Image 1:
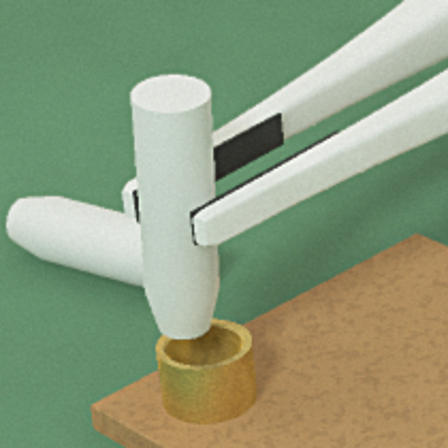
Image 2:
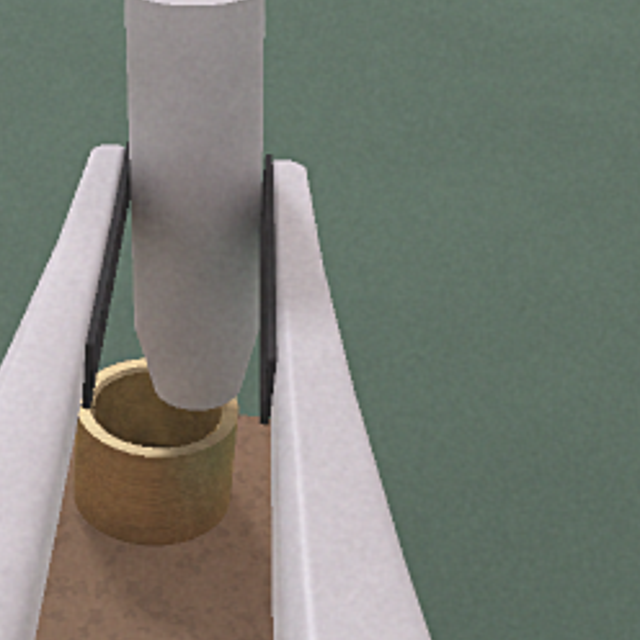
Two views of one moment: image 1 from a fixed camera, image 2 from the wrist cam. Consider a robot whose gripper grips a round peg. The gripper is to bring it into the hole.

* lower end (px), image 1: (184, 325)
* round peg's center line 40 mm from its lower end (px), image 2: (194, 9)
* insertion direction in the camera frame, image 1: [0.08, 0.78, 0.62]
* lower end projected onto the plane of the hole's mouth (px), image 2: (196, 404)
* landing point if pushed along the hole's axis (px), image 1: (185, 338)
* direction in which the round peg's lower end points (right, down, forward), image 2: [0.00, 0.93, 0.37]
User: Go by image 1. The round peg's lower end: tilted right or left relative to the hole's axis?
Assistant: left
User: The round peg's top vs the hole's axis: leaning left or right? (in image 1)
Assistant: right
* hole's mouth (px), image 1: (203, 344)
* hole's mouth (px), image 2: (157, 405)
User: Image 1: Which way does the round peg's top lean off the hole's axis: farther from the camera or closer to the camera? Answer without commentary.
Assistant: closer
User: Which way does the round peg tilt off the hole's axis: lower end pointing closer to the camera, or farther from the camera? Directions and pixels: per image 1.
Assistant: farther
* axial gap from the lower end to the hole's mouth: 3 mm
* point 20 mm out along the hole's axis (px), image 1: (191, 237)
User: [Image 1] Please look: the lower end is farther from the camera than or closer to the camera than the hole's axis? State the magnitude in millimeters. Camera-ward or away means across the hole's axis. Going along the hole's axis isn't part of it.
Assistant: farther, 3 mm
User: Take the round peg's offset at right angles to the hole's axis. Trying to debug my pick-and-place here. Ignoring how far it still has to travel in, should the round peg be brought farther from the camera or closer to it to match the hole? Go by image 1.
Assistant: Closer
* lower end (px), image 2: (198, 383)
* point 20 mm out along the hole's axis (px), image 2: (169, 230)
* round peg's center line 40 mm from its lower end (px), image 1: (171, 108)
